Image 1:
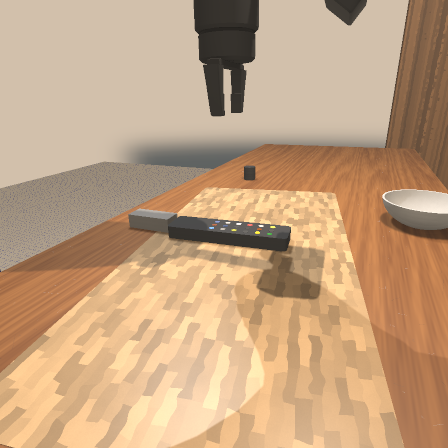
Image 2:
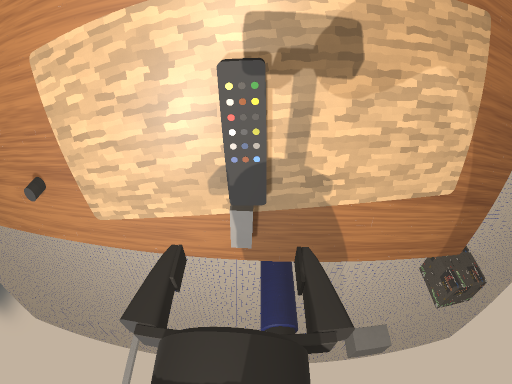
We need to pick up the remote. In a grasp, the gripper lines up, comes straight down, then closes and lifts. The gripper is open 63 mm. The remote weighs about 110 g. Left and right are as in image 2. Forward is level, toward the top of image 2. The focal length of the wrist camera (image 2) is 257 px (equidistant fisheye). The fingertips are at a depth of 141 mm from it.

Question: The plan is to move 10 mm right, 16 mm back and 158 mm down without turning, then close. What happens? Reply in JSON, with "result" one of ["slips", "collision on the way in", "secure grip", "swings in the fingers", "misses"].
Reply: {"result": "collision on the way in"}

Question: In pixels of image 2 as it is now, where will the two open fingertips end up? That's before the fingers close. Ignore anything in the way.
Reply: [228, 148] and [286, 149]
